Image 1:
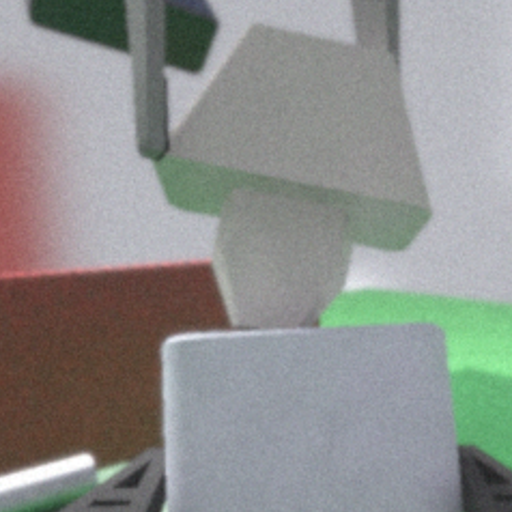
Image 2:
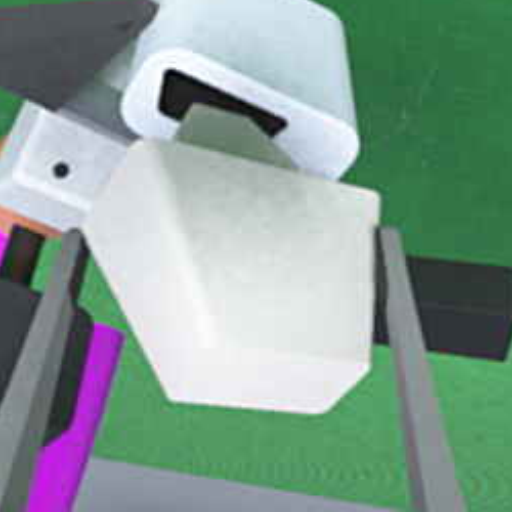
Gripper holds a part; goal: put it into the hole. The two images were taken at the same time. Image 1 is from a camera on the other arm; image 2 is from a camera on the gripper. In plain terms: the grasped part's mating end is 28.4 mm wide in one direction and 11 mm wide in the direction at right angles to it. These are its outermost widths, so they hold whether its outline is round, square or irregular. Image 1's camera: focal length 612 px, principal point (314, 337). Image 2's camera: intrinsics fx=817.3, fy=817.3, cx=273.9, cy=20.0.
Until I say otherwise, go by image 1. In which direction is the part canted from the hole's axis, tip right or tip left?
left

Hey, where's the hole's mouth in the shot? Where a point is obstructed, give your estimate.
(267, 342)

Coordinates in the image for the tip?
(267, 332)

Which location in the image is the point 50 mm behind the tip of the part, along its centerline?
(311, 100)

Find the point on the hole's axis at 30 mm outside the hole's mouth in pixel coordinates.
(259, 196)

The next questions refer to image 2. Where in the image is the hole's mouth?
(217, 113)

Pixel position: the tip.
(216, 119)

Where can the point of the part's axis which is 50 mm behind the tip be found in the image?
(260, 329)

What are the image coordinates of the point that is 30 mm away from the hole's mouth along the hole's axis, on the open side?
(207, 213)

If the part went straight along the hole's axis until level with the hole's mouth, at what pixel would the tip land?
(217, 113)

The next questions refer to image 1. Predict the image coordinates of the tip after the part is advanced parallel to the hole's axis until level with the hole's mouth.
(267, 342)
